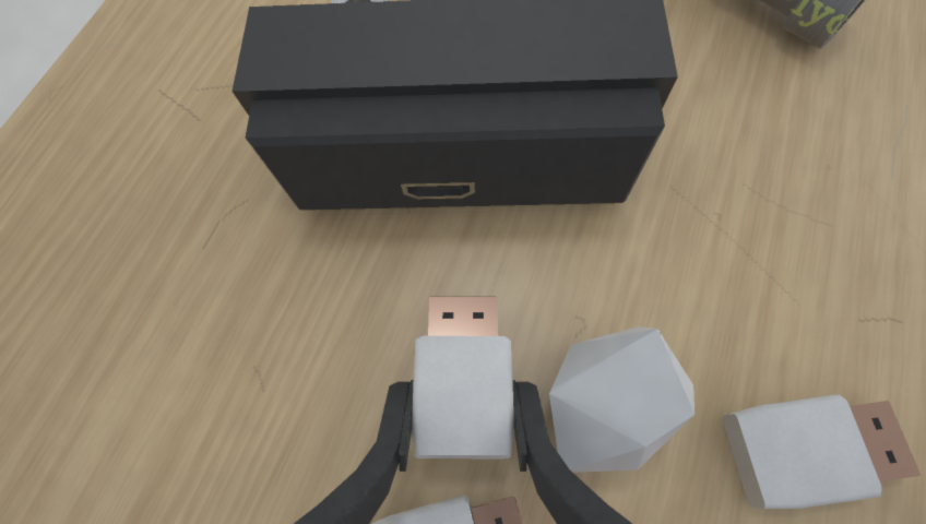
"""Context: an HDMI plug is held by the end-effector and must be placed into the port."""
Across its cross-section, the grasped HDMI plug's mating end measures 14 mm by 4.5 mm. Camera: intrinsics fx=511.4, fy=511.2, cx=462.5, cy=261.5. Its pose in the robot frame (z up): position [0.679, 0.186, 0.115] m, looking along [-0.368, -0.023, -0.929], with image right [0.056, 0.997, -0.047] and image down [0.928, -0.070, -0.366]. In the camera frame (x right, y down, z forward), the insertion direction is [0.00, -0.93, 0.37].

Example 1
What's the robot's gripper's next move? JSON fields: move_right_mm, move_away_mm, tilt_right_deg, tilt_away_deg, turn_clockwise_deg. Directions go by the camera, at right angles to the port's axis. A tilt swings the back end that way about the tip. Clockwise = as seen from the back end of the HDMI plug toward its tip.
{"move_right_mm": -5.6, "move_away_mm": 0.3, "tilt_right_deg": 0, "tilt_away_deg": 4, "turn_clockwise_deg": -3}

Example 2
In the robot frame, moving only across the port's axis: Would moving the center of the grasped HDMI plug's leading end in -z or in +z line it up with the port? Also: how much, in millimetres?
0.1 mm +z

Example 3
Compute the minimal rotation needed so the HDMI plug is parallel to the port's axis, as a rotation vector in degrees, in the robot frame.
[0, 4, 0]

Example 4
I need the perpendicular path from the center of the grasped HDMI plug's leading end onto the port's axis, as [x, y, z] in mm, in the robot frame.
[-0.3, -5.6, 0.1]

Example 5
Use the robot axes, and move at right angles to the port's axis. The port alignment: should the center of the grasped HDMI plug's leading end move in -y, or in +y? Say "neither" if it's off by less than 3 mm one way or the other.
-y

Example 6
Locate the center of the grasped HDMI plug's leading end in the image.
[463, 299]

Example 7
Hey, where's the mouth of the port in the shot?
[438, 190]

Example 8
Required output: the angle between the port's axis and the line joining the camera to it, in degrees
61

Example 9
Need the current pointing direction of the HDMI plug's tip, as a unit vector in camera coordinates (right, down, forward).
[0.00, -0.90, 0.44]

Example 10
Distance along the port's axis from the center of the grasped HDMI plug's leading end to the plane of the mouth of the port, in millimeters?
26.2 mm

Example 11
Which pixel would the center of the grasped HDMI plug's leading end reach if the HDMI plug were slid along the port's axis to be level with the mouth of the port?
[463, 190]
